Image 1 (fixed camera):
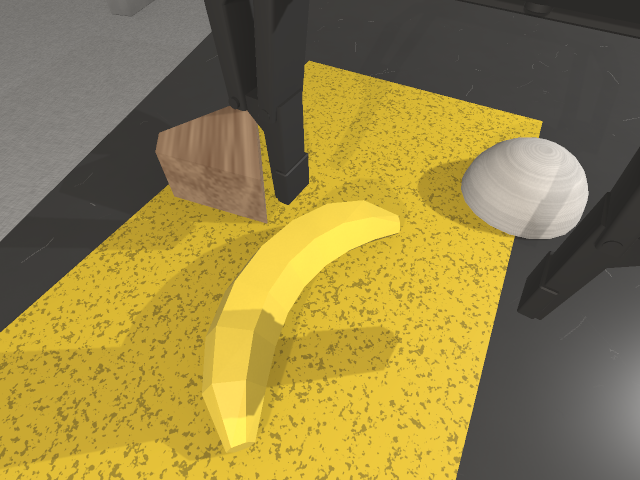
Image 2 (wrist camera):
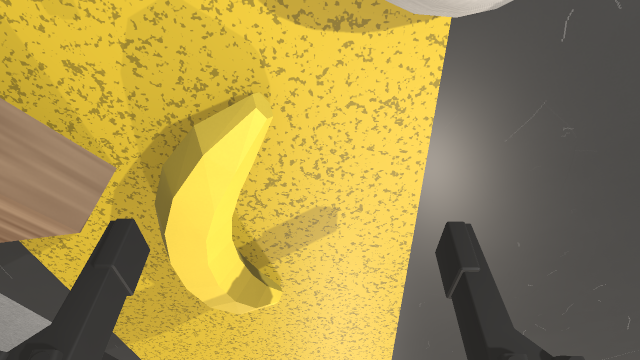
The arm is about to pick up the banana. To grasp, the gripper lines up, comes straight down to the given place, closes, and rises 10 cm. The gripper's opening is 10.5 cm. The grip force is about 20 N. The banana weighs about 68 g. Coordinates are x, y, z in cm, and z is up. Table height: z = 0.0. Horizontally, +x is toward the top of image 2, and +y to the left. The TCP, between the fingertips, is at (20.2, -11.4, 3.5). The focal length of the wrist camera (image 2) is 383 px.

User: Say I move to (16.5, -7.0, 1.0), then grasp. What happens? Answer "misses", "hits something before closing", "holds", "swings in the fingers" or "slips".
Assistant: holds

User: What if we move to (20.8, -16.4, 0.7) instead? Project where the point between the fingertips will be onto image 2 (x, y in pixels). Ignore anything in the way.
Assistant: (420, 169)

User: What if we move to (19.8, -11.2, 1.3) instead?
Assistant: (288, 197)

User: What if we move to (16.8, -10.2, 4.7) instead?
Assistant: (263, 313)

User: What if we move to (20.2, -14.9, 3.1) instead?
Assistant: (389, 228)
